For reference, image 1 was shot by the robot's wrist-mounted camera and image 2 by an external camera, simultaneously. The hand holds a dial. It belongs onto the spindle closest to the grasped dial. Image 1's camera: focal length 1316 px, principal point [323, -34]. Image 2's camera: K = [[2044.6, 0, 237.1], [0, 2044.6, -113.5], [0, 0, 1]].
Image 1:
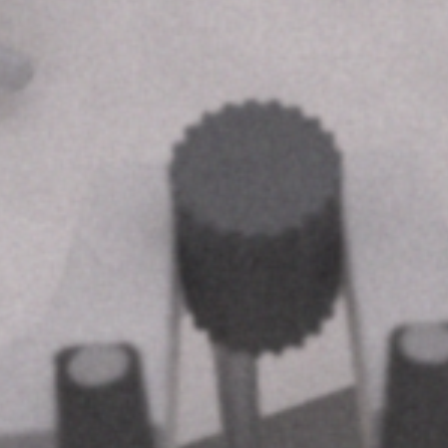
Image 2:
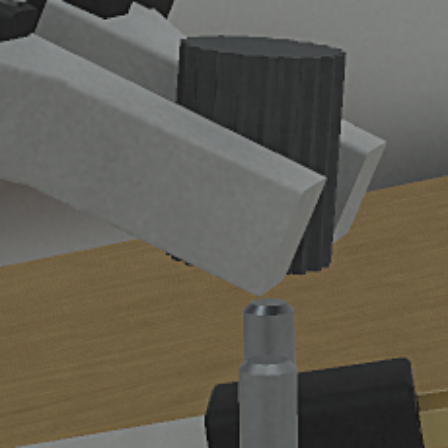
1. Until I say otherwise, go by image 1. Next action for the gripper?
Tilt the dial's tail end 5° to the near side, pivoting on its leading end. Shift the dial 3.4 mm left and 1.1 mm to the far side. Then push it straight on.
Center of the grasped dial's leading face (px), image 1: [261, 288]
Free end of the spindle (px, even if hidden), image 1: [230, 305]
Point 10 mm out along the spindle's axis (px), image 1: [226, 259]
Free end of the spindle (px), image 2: [268, 302]
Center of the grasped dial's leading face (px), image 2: [248, 256]
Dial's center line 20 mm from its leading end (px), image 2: [262, 53]
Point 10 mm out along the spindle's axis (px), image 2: [266, 201]
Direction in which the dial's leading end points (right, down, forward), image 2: [-0.07, 1.00, 0.04]
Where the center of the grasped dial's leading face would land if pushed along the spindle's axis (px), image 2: [248, 309]
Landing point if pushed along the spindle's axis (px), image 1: [263, 311]
